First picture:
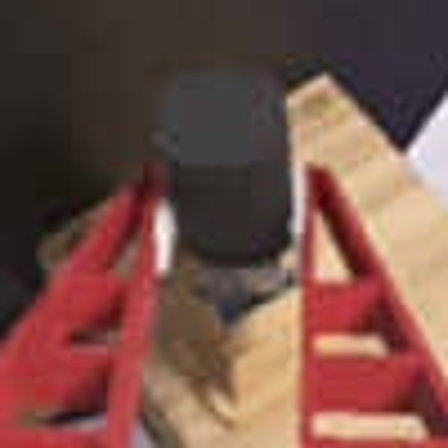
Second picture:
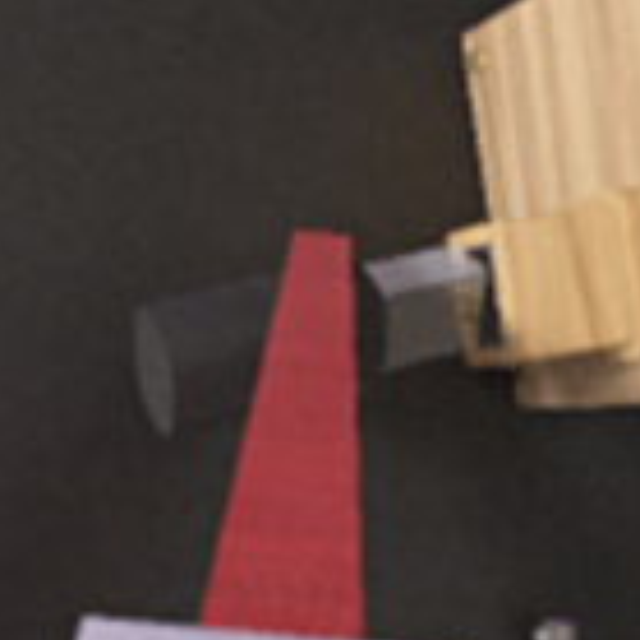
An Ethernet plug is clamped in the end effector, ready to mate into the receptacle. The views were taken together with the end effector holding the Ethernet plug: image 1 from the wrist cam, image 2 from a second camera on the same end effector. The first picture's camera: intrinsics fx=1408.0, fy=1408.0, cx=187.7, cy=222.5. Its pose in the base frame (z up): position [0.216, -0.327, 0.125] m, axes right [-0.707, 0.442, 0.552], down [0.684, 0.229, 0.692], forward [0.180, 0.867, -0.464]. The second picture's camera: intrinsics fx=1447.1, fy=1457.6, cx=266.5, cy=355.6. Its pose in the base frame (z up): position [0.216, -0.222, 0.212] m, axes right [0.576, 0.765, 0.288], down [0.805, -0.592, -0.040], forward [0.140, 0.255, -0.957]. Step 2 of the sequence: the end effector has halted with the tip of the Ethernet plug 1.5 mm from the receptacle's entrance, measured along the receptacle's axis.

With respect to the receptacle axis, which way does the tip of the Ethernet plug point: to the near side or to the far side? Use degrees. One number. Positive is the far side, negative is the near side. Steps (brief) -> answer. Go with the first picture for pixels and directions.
If it were straight, the Ethernet plug would be seen about 30° from end-on
It's seen about 24° from end-on
Its back end leans 30 - 24 = 6° to the near side, so its tip points to the far side
=> 6
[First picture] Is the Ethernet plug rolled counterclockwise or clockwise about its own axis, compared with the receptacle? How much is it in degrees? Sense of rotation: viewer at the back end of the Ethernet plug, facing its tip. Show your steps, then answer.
Across its tip, its midline runs from [203, 271] to [285, 272]
Matched to the receptacle, that would run from [210, 294] to [277, 250]
So it's rolled about 37° clockwise
=> Clockwise, 37°
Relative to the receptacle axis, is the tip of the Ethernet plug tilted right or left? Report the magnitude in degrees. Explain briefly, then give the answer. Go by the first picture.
Tip at [243, 272]
30 mm back along its center line: [229, 171]
If it were straight, that would be at [237, 151]
The difference has a component of 8.9 px left
At about 8.17 px/mm, that's 8.9 / 8.17 = 1.1 mm
Its back end leans asin(1.1 / 30) = 2° that way, so its tip points right
=> Right, 2°
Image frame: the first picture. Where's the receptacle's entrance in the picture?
[248, 286]
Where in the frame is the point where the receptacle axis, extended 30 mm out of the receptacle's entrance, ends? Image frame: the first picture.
[242, 168]
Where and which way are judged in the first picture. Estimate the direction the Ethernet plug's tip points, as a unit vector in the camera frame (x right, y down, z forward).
[0.09, 0.44, 0.89]
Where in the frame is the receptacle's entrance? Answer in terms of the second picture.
[485, 296]
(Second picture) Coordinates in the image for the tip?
[468, 295]
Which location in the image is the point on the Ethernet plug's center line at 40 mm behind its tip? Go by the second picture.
[179, 365]
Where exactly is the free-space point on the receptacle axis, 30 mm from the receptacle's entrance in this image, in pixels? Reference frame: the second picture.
[263, 329]
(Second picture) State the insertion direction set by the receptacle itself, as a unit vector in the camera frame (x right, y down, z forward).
[0.95, -0.15, 0.29]
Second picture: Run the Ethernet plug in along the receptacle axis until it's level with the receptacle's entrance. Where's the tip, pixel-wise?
[479, 294]
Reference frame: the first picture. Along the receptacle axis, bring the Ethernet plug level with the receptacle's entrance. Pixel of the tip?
[244, 277]
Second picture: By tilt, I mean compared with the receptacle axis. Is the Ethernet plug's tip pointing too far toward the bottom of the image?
No
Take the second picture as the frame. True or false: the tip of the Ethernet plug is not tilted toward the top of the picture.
False
